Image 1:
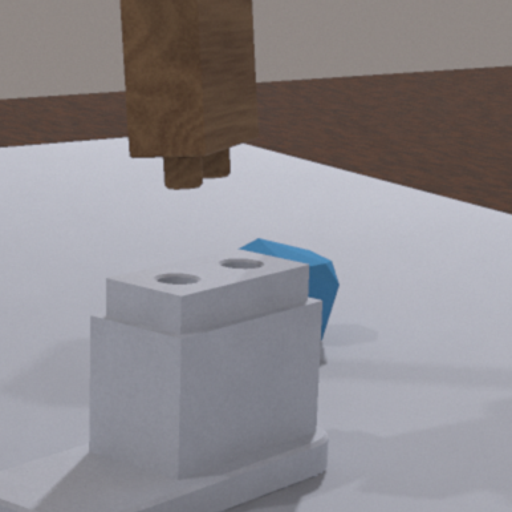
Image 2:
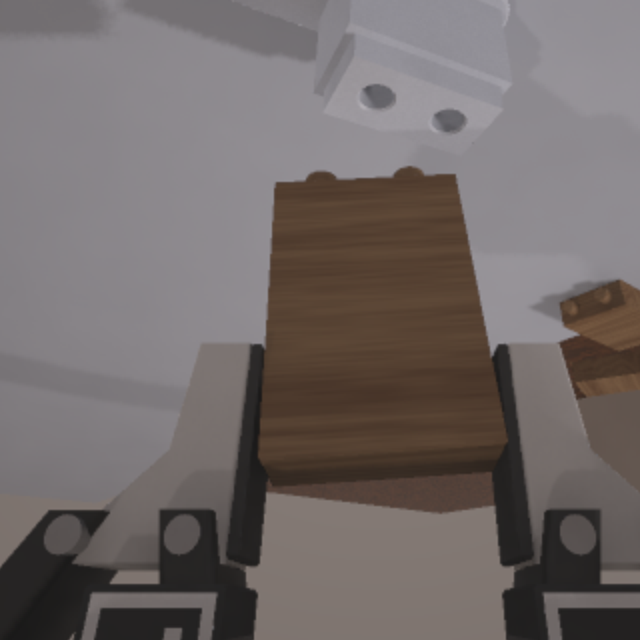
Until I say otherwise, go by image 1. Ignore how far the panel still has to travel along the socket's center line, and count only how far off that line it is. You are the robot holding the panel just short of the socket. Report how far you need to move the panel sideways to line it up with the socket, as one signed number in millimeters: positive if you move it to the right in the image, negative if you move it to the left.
+2.5 mm
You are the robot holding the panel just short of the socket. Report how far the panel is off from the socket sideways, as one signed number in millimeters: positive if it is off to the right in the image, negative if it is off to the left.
-2.5 mm
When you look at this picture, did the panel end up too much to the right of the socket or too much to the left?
left
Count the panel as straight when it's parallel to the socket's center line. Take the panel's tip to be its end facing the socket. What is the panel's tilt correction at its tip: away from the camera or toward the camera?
The tip needs 5° away from the camera.
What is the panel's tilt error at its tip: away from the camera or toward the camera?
The tip is off by 5° toward the camera.
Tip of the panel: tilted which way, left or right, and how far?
5° to the right
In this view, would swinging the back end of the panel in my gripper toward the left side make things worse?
Yes
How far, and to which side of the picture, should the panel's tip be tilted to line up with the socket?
5° to the left
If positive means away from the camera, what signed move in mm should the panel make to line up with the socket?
+10.3 mm
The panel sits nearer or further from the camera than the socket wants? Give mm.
Nearer, 10.3 mm.
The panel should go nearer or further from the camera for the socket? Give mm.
Further, 10.3 mm.
